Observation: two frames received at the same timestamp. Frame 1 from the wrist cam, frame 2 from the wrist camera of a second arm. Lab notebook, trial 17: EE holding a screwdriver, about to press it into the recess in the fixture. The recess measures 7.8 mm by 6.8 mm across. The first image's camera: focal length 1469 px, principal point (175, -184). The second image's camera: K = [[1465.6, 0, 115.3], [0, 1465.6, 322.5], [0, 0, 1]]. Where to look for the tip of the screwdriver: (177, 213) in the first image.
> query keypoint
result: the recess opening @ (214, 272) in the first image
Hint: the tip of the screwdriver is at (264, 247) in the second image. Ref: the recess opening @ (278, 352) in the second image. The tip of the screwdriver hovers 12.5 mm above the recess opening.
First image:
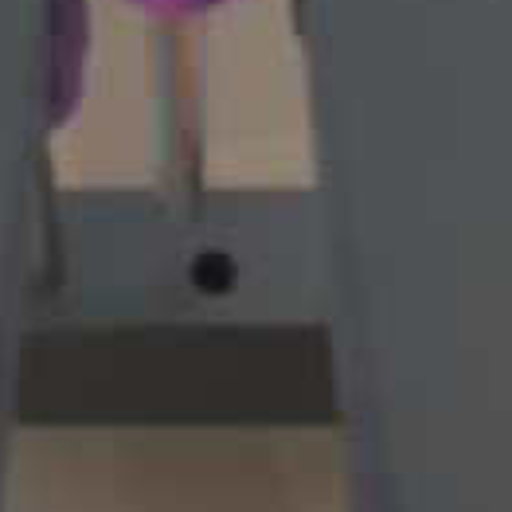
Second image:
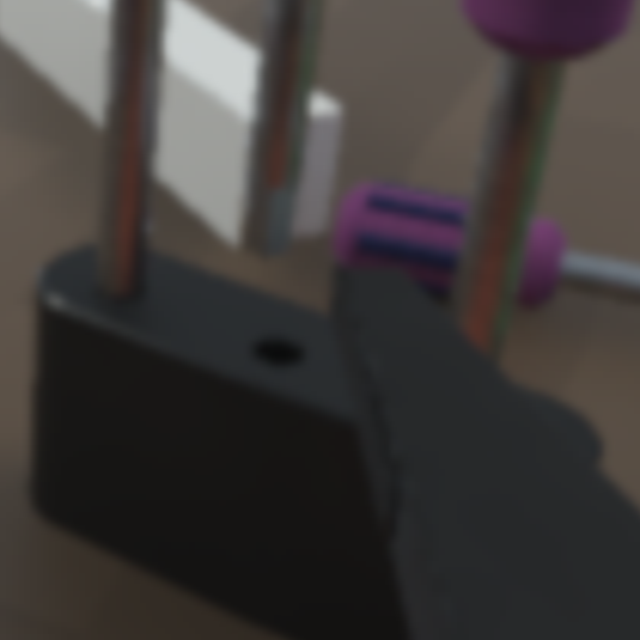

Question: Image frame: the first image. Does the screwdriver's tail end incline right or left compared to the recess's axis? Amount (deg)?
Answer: 0 degrees
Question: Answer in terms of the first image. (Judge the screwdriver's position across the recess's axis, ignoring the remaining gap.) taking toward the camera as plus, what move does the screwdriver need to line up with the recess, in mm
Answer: +2.8 mm
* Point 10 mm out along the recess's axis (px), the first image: (215, 240)
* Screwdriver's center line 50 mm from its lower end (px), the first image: (176, 4)
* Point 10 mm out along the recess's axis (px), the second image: (287, 285)
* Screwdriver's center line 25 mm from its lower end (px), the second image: (287, 63)
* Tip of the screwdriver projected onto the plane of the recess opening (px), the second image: (254, 329)
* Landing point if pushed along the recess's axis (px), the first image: (177, 252)
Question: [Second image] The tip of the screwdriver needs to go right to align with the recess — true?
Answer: Yes
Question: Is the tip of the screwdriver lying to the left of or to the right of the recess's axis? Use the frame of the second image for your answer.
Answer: Left
